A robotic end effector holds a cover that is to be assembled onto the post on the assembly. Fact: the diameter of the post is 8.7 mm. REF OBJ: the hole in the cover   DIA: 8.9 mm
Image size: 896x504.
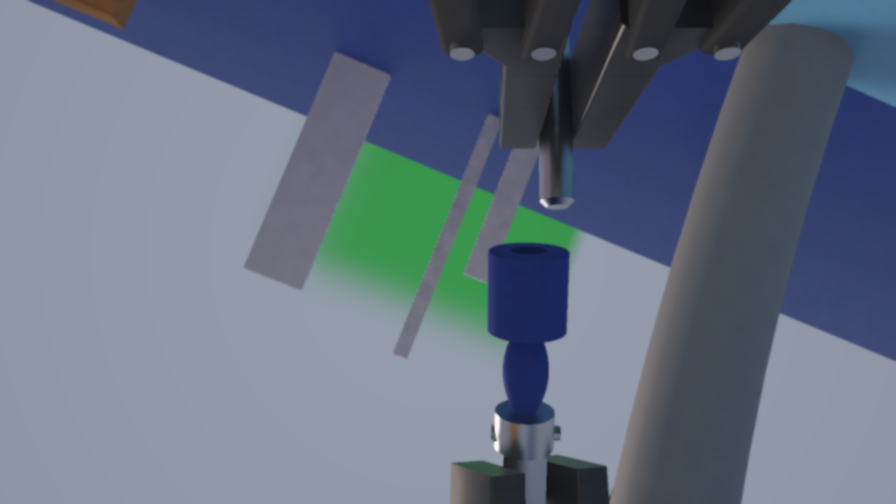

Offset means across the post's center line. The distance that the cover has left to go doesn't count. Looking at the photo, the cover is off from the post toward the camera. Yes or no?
Yes

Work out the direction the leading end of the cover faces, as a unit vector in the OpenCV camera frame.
[0.00, -0.98, -0.21]

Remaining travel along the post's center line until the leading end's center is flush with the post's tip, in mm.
11.9 mm

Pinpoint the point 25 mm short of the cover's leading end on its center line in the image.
x=526, y=347

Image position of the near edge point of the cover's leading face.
x=527, y=259

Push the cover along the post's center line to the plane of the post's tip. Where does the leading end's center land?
x=527, y=202

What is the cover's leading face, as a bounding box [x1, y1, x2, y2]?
[488, 242, 569, 259]

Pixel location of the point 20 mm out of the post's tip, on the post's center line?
x=559, y=285

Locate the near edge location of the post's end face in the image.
x=557, y=204

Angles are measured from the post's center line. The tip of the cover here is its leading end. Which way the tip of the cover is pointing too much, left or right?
It points too much to the right.

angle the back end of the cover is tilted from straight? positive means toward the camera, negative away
-21°

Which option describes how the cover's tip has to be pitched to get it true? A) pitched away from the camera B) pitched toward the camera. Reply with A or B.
A

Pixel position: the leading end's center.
x=528, y=250

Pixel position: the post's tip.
x=557, y=207

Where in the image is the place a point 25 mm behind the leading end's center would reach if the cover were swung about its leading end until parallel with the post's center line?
x=530, y=354
